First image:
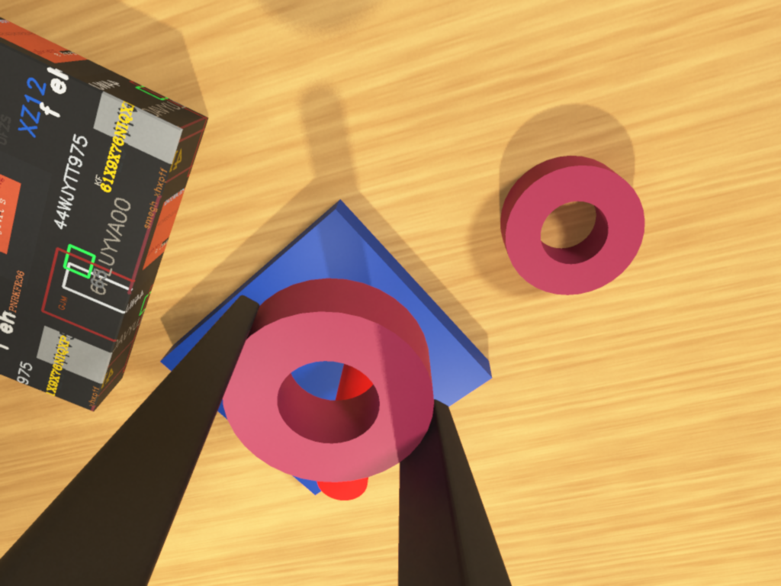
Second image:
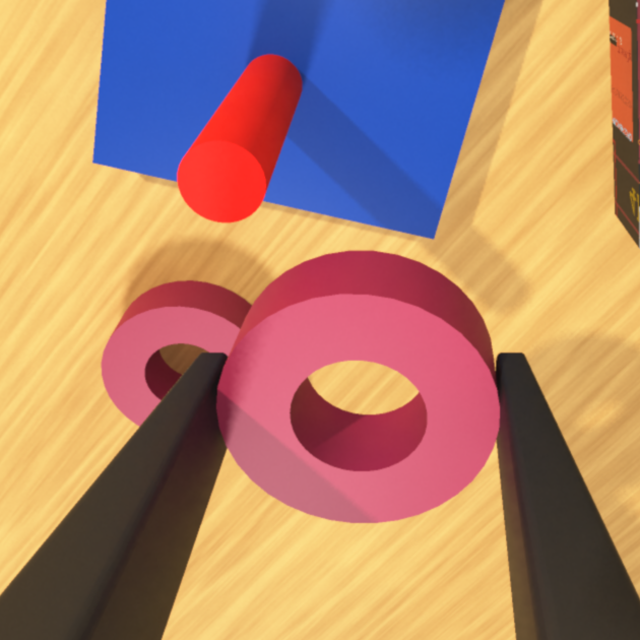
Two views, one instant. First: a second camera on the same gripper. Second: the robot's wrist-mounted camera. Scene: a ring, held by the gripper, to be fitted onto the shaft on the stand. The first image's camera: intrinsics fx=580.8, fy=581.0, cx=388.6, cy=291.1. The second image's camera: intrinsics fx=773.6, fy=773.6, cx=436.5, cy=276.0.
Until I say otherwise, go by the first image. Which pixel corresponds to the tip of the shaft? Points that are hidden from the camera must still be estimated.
(342, 481)
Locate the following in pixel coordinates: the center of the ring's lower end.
(334, 363)
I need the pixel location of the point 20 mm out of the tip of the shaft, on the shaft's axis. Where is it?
(331, 542)
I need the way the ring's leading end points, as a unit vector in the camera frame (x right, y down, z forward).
[0.00, -0.45, 0.89]
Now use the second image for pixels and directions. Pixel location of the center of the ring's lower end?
(366, 364)
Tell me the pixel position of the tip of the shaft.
(221, 182)
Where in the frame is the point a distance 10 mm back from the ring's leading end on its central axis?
(361, 398)
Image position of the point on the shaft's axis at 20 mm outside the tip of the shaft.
(195, 234)
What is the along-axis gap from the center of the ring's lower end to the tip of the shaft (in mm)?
3.6
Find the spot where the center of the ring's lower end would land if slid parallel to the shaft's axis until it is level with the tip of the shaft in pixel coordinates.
(366, 353)
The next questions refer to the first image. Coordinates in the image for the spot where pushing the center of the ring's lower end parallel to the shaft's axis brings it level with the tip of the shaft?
(336, 355)
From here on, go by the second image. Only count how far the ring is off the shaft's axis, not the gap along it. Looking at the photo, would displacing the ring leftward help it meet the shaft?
Yes
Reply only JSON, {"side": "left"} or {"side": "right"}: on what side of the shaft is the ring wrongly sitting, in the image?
{"side": "right"}
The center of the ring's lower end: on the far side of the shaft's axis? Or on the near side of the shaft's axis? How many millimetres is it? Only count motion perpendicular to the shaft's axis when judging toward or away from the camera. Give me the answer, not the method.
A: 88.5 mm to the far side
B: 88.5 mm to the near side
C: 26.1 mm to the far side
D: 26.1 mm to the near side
C
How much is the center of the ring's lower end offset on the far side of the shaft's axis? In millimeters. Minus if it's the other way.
26.1
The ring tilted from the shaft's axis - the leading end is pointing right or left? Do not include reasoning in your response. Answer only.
Right
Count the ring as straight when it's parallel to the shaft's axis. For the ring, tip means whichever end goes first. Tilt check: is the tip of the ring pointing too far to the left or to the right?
right
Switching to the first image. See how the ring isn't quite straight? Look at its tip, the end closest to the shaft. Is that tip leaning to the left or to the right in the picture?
Left
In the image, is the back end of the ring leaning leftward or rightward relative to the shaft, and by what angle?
Rightward, 4°
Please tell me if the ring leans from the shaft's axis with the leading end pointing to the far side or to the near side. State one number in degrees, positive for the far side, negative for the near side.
-1
